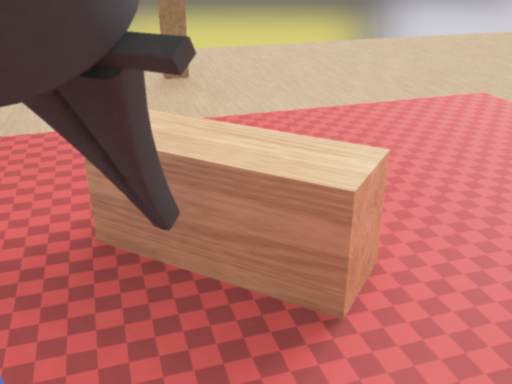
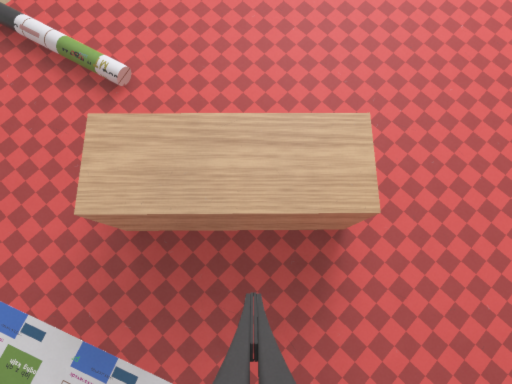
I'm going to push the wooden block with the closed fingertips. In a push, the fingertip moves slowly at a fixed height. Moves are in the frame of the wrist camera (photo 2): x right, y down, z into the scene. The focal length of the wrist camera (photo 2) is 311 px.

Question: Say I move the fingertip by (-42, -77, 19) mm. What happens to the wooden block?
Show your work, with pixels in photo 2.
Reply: The push goes from (253, 300) to (180, 153).
In photo 2, it goes mostly up.
The center of mass is at (232, 179). Projected to the push's height, it's at (230, 167).
The push's line passes left of the center of mass.
Pushing up, left of the center of mass, turns it clockwise.
Answer: It slides, and turns clockwise by about 25° (seen from above).
